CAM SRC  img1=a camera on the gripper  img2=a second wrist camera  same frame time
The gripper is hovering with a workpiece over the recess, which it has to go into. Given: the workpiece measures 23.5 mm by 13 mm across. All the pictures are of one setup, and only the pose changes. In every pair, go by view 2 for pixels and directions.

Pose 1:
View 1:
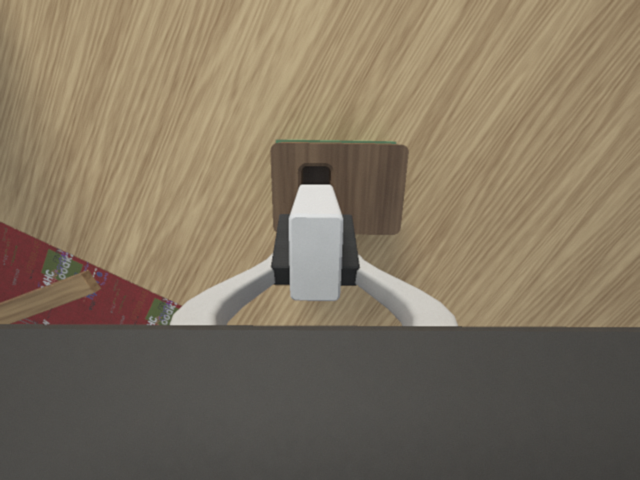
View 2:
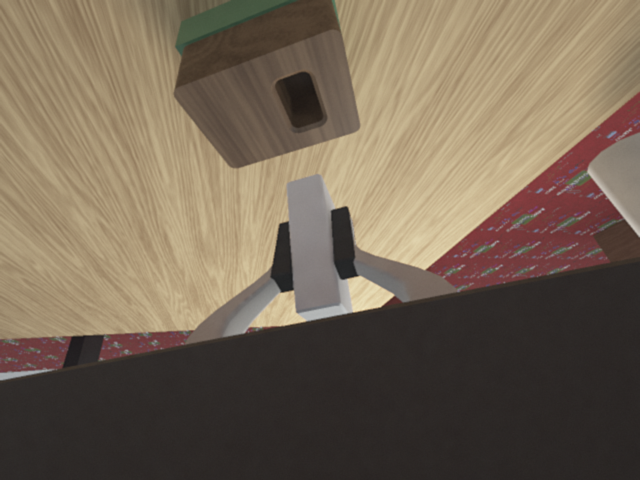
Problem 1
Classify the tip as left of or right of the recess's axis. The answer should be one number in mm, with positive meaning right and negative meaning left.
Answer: 0.0

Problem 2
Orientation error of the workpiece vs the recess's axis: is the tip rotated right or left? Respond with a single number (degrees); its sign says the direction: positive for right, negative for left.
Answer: 0.0

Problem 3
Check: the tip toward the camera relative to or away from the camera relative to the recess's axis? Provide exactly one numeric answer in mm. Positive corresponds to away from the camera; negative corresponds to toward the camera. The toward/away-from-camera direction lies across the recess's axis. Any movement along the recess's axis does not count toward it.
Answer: 0.0

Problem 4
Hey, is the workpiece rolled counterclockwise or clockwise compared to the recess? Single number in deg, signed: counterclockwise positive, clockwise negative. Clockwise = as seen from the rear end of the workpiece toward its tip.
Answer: 0.0

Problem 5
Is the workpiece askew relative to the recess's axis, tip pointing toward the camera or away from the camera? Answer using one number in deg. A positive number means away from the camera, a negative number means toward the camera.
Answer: 0.0
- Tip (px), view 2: [312, 196]
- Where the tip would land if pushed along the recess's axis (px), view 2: [300, 104]

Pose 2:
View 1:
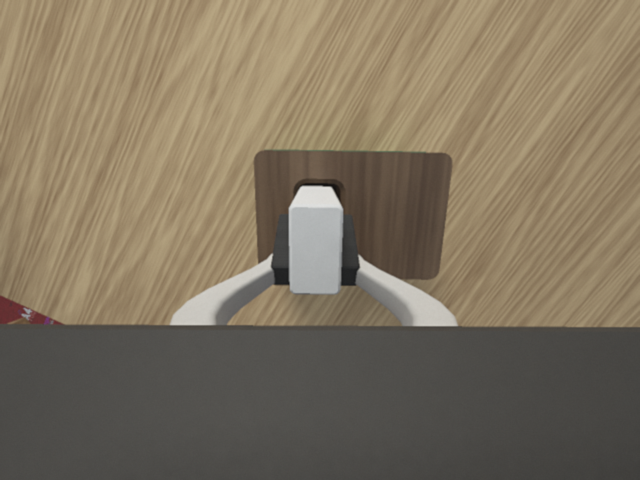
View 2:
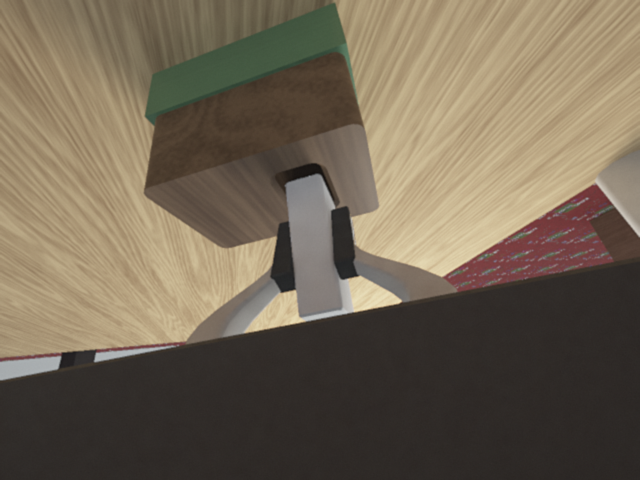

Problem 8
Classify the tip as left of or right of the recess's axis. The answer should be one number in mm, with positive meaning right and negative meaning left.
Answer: 1.5

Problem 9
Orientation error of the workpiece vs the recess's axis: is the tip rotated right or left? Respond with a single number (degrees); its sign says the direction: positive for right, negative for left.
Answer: -0.1

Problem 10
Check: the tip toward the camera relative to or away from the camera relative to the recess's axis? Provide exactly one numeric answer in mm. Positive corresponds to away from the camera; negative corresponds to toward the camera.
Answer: 0.6

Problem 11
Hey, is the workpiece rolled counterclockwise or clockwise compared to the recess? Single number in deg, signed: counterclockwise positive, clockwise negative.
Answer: 0.0

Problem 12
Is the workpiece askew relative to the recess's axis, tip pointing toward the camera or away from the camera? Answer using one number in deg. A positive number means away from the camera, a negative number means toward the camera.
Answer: 0.2
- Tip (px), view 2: [311, 195]
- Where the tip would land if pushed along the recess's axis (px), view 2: [311, 193]

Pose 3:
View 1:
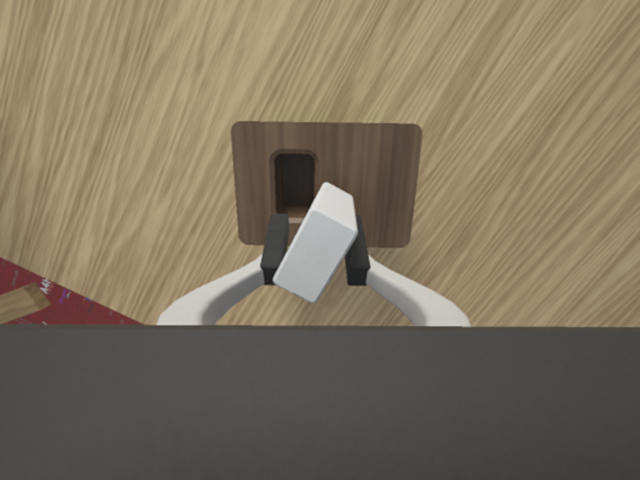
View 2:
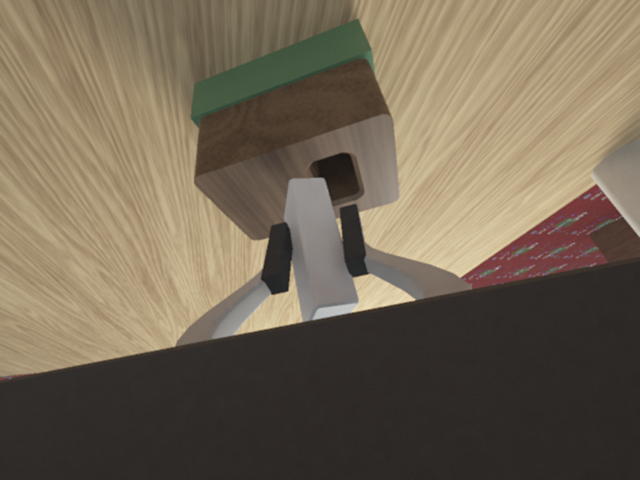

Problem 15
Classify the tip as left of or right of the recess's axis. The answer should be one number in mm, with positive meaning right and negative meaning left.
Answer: -14.5

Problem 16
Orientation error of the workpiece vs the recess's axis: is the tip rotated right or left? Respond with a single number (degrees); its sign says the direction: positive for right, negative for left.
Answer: -3.5

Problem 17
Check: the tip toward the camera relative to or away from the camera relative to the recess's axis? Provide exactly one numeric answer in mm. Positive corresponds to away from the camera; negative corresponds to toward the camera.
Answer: -6.8

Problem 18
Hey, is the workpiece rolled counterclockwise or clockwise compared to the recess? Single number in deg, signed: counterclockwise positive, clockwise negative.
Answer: -27.0

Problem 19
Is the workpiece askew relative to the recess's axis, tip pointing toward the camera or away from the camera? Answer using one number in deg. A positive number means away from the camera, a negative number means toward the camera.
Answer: 0.0
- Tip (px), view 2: [302, 198]
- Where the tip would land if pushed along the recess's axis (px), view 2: [299, 178]

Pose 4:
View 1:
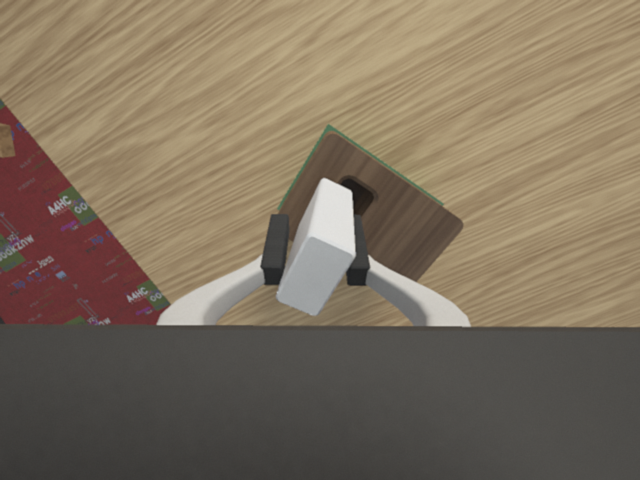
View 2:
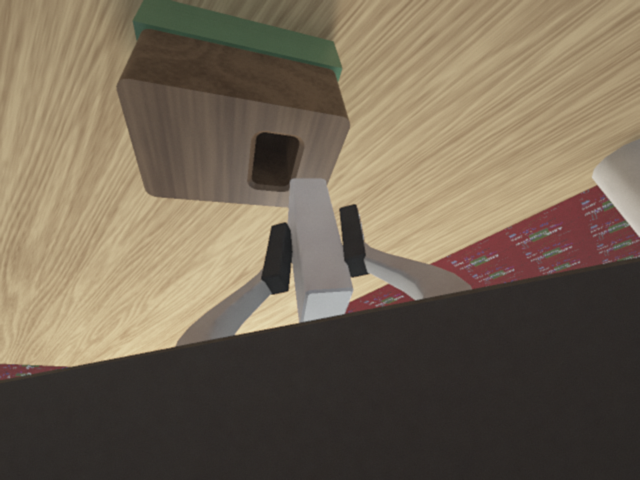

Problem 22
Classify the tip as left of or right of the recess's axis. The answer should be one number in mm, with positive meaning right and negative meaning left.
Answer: 10.8

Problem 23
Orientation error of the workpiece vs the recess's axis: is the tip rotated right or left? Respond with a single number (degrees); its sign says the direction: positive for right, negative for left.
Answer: -1.4

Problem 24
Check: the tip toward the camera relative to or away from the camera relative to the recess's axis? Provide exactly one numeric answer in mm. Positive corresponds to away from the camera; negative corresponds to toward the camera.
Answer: 2.9

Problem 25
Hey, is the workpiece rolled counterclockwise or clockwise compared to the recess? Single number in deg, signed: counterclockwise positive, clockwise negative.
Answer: 7.1

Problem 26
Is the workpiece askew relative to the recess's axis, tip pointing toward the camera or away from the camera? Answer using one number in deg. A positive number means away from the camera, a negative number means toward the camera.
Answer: 6.5
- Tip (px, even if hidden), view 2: [305, 202]
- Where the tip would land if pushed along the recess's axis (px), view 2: [301, 168]

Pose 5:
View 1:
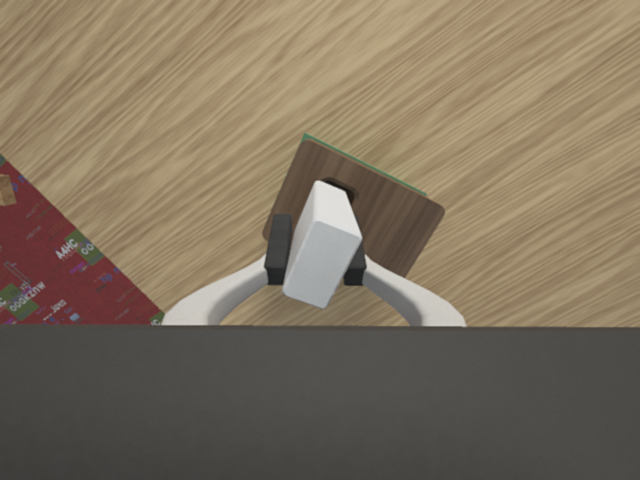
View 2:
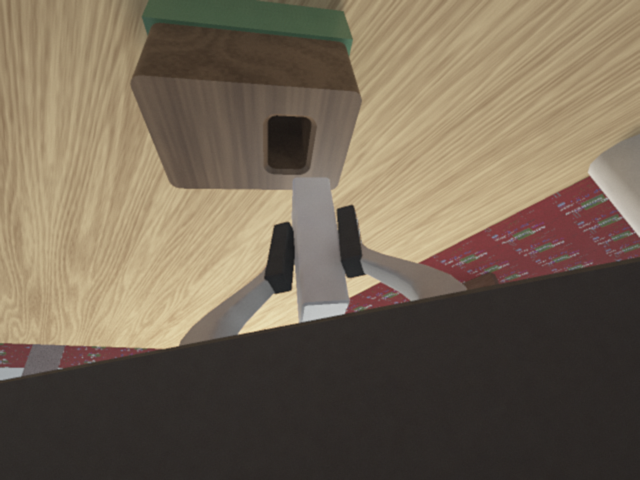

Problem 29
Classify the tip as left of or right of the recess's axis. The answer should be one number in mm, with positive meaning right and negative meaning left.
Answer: 6.1

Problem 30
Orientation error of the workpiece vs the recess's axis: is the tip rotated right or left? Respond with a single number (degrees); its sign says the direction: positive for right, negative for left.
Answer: 0.3

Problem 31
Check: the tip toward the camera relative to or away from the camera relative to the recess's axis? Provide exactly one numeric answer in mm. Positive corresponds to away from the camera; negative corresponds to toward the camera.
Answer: 4.3

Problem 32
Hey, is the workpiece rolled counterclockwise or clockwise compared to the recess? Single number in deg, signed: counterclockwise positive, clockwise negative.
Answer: 2.4

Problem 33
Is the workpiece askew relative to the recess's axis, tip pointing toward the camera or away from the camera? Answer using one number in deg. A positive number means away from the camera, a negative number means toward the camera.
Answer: 2.1
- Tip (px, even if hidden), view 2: [309, 198]
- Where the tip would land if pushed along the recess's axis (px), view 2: [303, 154]
